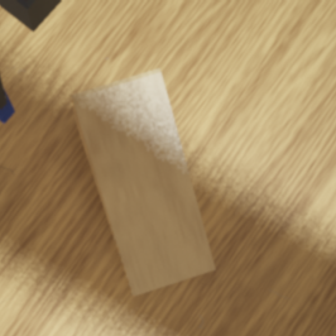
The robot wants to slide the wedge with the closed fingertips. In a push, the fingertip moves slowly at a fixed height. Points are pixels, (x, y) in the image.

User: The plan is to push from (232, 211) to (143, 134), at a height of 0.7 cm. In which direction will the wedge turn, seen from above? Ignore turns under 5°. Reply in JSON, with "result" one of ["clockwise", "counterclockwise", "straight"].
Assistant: {"result": "counterclockwise"}
